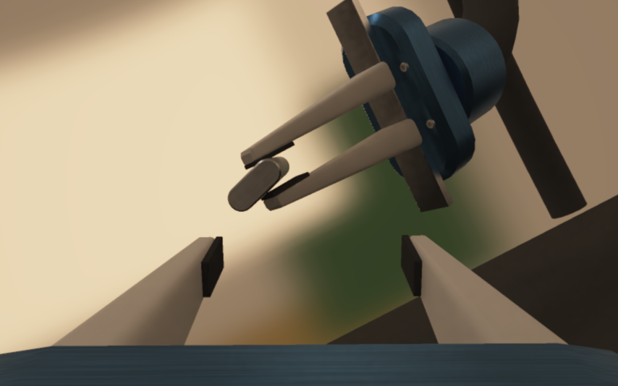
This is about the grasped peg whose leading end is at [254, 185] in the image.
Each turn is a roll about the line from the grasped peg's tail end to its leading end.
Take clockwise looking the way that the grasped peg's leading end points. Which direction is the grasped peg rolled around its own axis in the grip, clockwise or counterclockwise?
clockwise
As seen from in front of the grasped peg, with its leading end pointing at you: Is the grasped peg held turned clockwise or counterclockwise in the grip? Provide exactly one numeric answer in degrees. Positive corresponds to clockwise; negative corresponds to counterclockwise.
-18.0
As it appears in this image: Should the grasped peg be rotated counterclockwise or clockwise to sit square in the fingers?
clockwise
